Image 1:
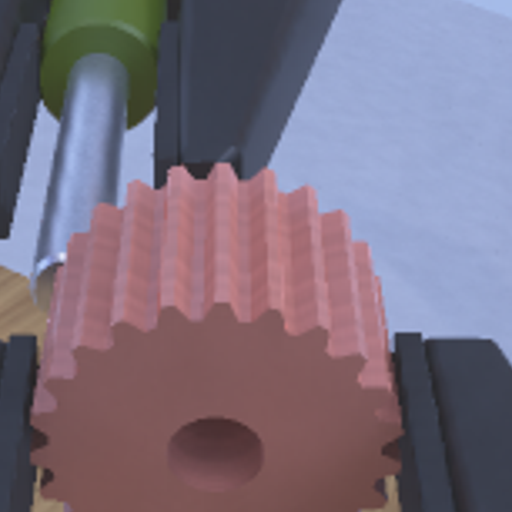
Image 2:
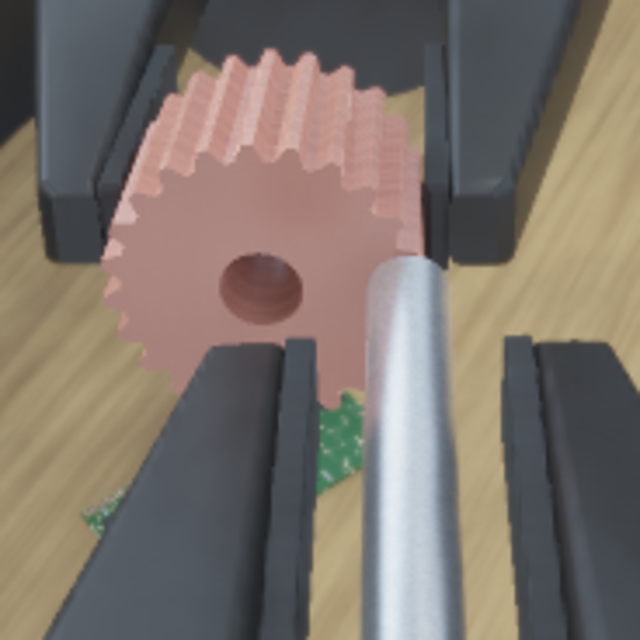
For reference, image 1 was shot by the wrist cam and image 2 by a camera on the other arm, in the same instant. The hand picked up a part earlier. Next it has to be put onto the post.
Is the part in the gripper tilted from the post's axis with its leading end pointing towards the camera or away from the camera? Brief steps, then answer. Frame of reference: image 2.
Leading end at (261, 289)
10 mm back along its center line: (272, 231)
If it were straight, that would be at (269, 225)
The difference has a component of 5.1 px away from the camera
At about 9.36 px/mm, that's 5.1 / 9.36 = 0.5 mm
Its tail end leans asin(0.5 / 10) = 3° that way, so its leading end points towards the camera
Answer: Towards
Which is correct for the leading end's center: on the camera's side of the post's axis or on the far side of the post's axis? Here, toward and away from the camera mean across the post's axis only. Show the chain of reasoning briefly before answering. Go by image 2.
Image 2: leading end at (261, 289), post at (408, 286)
Image 1: leading end at (217, 304), post at (69, 290)
Let g be the gap along the axis, d the offset away from image 2's camera, and s the offset to the right in image 2
s ≈ -12.2 mm
In image 2 it looks -0.2 mm out along the axis: 0.57 g - 0.82 d - 0.07 s = -0.2
In image 1 it looks -0.5 mm out along the axis: 0.52 g + 0.83 d + 0.21 s = -0.5
Solving: g = 0.9 mm, d = 1.9 mm
Answer: Far side
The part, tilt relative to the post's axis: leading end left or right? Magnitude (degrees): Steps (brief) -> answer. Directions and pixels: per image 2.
Leading end at (261, 289)
10 mm back along its center line: (272, 231)
If it were straight, that would be at (269, 225)
The difference has a component of 3.1 px right
At about 11.18 px/mm, that's 3.1 / 11.18 = 0.3 mm
Its tail end leans asin(0.3 / 10) = 2° that way, so its leading end points left
Answer: Left, 2°
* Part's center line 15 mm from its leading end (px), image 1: (215, 417)
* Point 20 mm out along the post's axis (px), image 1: (49, 430)
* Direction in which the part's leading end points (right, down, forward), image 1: [0.01, -0.48, 0.88]
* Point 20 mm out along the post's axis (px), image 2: (407, 164)
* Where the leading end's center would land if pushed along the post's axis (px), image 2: (260, 296)
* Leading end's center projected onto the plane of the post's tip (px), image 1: (217, 298)
